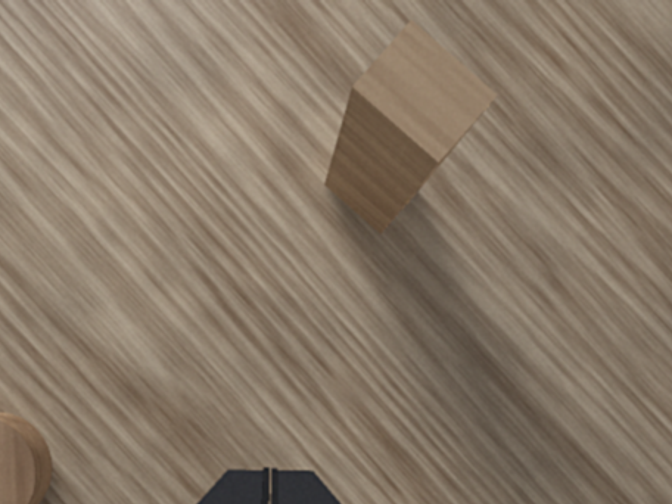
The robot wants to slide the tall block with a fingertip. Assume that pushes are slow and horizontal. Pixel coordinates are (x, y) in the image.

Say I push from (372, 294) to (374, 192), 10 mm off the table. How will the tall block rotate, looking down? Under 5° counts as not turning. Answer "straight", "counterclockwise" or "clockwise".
counterclockwise
